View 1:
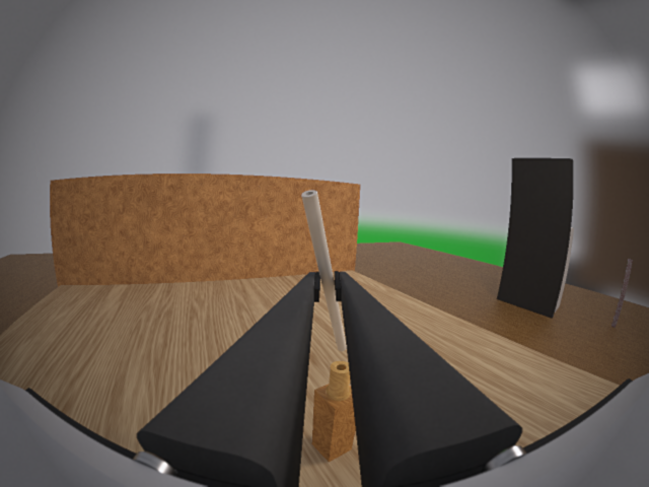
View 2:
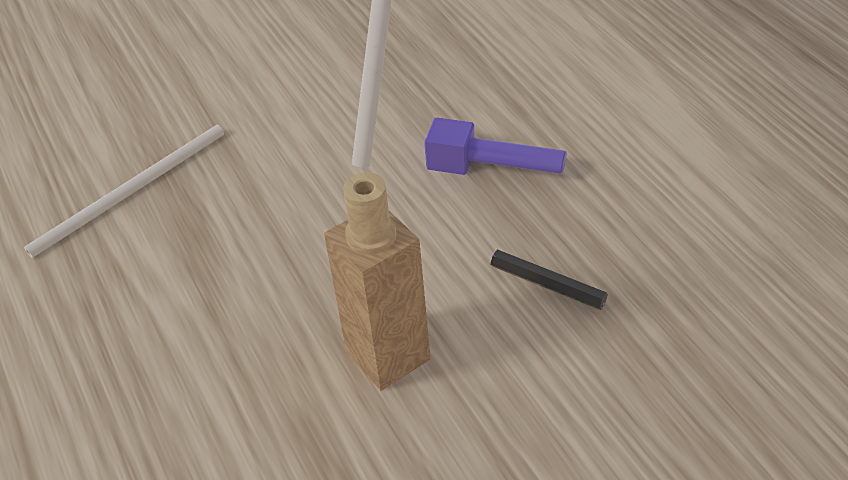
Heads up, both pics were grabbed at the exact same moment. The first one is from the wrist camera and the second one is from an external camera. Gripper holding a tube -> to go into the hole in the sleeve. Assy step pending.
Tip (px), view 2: [360, 164]

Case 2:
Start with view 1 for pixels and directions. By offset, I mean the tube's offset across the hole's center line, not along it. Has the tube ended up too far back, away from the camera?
Yes
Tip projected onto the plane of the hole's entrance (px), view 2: [365, 194]
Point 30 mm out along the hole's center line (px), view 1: [344, 333]
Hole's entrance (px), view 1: [341, 366]
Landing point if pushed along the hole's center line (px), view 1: [340, 363]
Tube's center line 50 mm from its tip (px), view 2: [377, 31]

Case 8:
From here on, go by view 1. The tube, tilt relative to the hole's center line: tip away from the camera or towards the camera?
Away

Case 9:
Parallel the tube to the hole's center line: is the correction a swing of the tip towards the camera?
Yes
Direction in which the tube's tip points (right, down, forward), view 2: [-0.14, 0.93, 0.33]

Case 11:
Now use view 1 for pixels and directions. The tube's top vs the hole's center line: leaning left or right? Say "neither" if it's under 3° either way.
Left

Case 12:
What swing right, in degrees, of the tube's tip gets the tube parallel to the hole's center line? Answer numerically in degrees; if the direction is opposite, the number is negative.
-9
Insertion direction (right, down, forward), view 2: [0.06, 0.68, 0.73]
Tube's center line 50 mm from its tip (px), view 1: [333, 306]
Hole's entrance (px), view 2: [364, 186]
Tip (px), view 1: [341, 347]
